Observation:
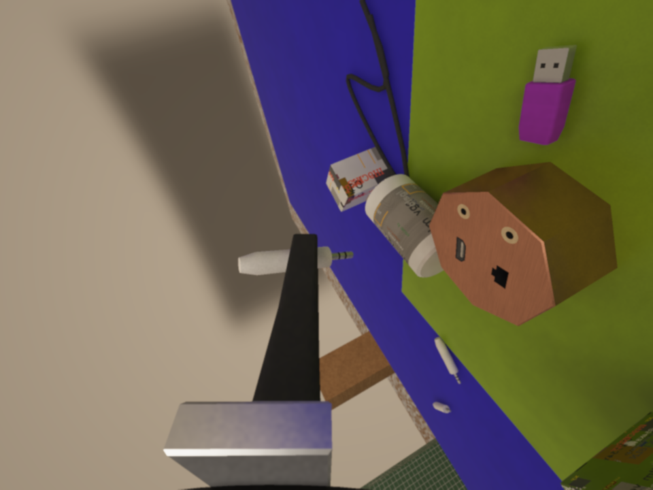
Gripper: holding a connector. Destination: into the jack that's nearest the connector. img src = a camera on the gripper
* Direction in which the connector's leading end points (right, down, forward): [0.90, -0.07, 0.43]
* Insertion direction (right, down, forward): [0.89, -0.41, 0.19]

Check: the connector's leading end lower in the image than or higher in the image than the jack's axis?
Higher

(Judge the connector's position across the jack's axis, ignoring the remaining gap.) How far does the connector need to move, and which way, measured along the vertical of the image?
5.0 mm toward the bottom
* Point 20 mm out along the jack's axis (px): (432, 226)

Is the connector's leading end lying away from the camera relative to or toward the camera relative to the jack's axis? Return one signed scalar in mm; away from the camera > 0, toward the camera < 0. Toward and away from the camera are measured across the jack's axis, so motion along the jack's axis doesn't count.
+6.4

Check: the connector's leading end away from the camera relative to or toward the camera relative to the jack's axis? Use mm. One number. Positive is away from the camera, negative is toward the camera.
+6.4
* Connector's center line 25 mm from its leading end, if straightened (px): (307, 275)
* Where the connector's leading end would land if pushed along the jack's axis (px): (452, 206)

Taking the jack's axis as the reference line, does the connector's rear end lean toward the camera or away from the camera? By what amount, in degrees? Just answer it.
17° toward
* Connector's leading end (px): (352, 254)
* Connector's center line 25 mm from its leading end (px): (306, 258)
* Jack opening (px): (463, 211)
